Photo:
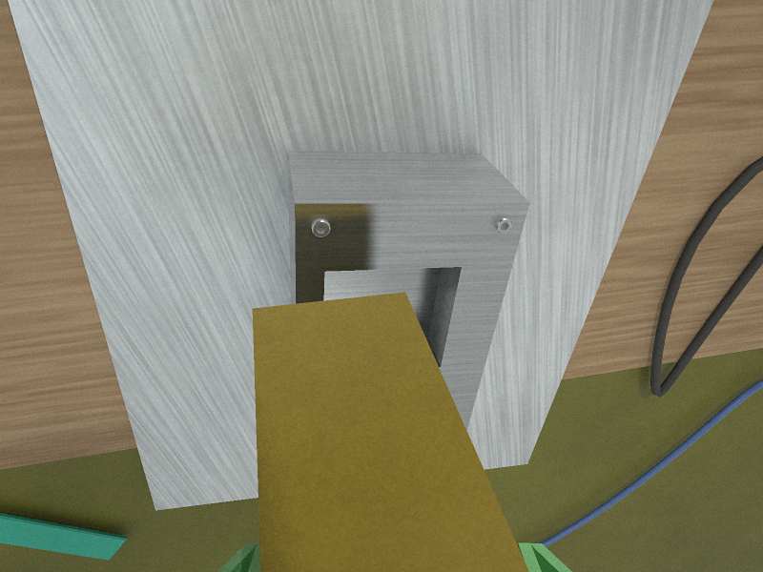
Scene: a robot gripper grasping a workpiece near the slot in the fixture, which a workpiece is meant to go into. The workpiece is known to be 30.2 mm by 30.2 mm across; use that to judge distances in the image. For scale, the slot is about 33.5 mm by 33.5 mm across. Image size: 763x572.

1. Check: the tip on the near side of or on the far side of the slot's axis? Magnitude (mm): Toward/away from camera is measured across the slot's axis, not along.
Near side, 11 mm
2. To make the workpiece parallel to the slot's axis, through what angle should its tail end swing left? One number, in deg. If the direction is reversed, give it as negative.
+1.4
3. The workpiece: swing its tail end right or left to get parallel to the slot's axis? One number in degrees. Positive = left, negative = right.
+1.4
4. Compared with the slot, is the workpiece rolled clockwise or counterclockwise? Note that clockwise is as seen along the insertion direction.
Counterclockwise
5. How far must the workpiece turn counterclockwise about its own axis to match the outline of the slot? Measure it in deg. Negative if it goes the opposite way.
-3.1
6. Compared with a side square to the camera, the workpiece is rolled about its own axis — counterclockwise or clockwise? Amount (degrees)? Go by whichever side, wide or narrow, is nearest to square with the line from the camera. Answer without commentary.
Clockwise, 7.5 degrees
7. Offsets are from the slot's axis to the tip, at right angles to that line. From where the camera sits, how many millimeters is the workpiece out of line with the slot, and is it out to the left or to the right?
14 mm, to the left
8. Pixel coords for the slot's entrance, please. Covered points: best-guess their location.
(388, 324)
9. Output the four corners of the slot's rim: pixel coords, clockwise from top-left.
(324, 271), (461, 266), (440, 367), (321, 376)
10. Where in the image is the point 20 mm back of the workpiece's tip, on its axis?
(348, 430)
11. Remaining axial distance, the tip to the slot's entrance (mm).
18 mm
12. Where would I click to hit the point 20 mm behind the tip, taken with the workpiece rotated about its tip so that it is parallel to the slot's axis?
(345, 430)
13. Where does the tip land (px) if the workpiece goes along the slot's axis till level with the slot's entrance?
(324, 306)
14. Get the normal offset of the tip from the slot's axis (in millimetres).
18 mm
